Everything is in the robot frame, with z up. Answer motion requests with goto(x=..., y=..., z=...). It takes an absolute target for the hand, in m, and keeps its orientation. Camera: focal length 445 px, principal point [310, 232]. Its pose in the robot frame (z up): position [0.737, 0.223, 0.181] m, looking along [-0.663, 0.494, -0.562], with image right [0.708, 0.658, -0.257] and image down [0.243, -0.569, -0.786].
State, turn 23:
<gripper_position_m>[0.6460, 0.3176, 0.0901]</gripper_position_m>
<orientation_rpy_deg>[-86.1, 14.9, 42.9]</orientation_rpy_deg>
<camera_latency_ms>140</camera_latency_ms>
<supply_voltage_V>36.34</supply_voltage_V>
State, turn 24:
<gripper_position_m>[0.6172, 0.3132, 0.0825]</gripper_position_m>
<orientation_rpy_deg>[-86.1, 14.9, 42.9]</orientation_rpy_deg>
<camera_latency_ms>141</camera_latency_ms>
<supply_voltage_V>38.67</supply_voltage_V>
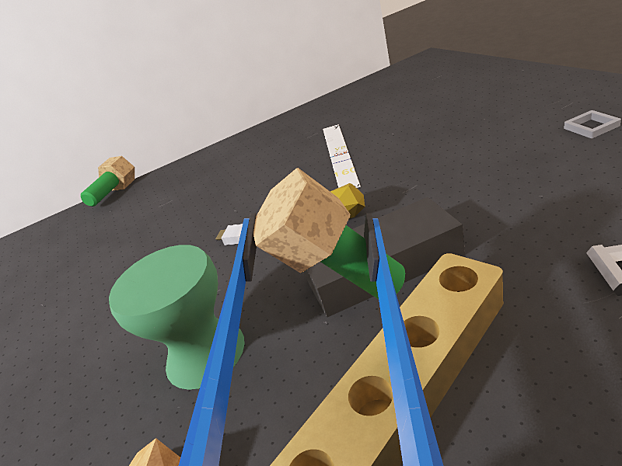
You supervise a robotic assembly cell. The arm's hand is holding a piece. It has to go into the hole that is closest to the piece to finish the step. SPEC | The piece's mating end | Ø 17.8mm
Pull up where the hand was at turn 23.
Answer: [0.6460, 0.3176, 0.0901]
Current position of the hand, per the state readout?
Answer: [0.6172, 0.3132, 0.0825]
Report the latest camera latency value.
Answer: 141 ms
